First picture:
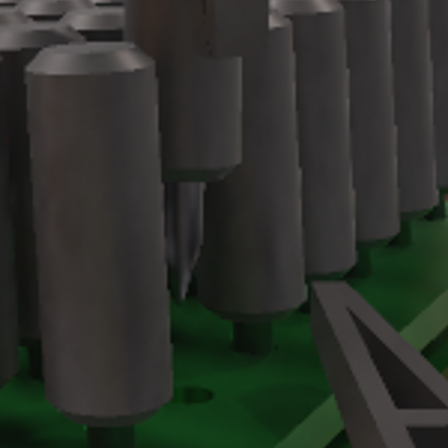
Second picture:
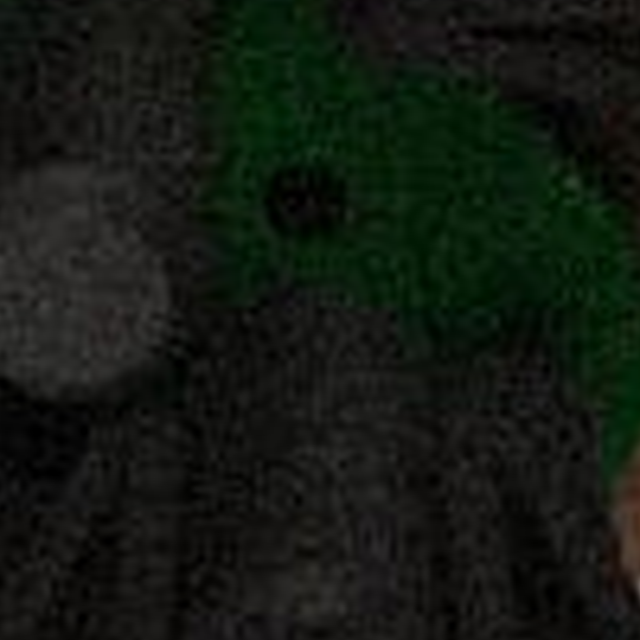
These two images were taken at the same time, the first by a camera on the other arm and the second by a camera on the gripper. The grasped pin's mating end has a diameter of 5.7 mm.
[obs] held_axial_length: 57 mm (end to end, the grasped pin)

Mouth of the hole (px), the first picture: (189, 395)
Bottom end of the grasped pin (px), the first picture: (178, 304)
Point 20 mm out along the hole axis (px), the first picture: (180, 236)
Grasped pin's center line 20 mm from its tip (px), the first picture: (181, 144)
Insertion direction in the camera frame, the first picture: [0.06, 1.00, 0.05]
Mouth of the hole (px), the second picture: (304, 202)
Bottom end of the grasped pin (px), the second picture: (303, 284)
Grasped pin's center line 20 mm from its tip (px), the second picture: (307, 408)
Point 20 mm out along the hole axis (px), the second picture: (308, 334)
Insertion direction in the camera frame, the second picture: [0.02, -0.27, 0.96]
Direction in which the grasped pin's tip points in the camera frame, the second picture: [0.02, -0.20, 0.98]
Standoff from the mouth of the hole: 11.5 mm
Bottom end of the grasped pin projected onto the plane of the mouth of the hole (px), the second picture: (301, 211)
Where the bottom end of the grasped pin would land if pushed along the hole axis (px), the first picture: (183, 395)

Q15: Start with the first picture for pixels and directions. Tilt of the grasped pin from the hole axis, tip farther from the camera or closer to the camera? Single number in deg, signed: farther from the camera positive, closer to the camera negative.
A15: -2

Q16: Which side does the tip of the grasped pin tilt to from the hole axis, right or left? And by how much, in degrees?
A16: 4° left

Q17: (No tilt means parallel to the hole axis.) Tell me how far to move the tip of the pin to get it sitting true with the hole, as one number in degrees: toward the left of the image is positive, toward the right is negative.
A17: -4°
